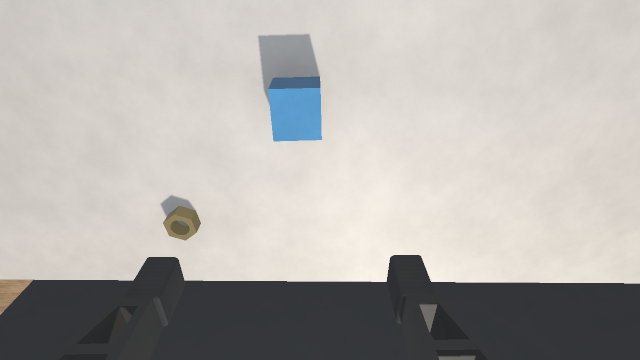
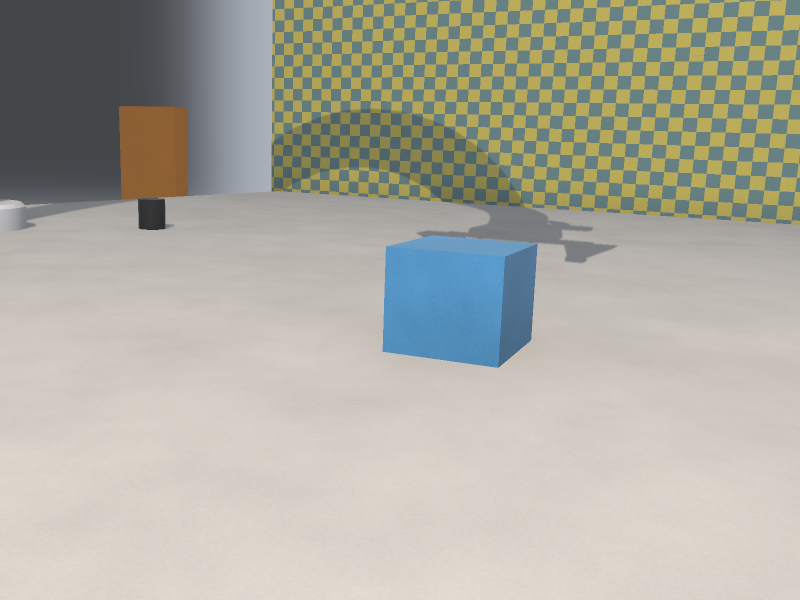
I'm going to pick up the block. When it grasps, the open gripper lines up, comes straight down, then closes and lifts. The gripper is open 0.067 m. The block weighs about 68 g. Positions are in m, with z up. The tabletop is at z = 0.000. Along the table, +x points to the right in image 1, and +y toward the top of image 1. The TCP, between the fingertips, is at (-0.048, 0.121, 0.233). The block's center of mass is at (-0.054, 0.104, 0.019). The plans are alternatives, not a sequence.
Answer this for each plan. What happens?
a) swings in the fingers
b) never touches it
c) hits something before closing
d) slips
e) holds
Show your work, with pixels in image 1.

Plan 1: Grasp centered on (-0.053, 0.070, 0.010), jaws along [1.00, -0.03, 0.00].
Open fingertips: (265, 138) and (333, 140)
Their height above the table: 0.010 m
Way in: clear.
Between the pads: nothing. They close 0.005 m to the side of it.
Answer: b

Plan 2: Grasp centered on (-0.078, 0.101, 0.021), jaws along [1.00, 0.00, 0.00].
Open fingertips: (232, 113) and (307, 112)
Their height above the table: 0.021 m
Way in: a finger hits the block at (308, 126).
Answer: c

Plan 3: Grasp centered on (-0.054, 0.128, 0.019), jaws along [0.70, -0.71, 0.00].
Open fingertips: (267, 53) and (323, 108)
Their height above the table: 0.019 m
Way in: a finger hits the block at (320, 121).
Answer: c

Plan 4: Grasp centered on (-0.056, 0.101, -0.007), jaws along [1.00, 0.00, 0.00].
Open fingertips: (262, 103) and (331, 103)
Their height above the table: -0.007 m
Way in: a finger hits the table at (332, 100).
Answer: c
